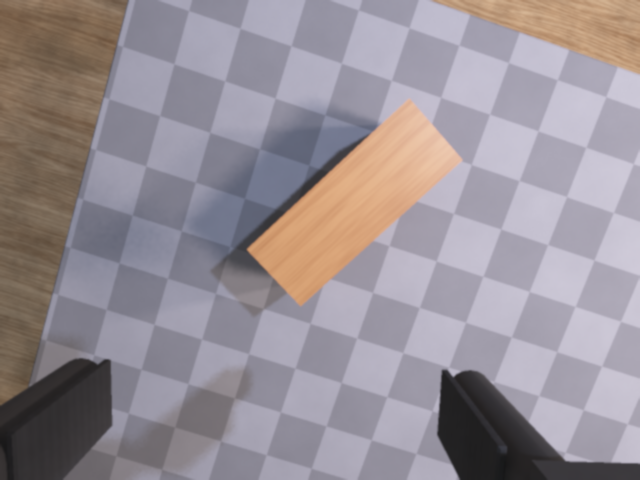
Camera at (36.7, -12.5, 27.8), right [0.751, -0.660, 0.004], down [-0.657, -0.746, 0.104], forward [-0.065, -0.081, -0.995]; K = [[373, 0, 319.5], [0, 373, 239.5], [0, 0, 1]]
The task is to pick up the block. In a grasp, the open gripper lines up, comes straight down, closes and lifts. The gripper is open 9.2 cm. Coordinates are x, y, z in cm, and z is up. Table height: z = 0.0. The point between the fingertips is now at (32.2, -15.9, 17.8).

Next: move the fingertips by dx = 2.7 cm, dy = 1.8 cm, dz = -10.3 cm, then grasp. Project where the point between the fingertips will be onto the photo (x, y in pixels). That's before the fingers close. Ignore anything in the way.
(311, 244)

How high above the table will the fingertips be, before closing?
7.5 cm

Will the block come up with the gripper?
No.
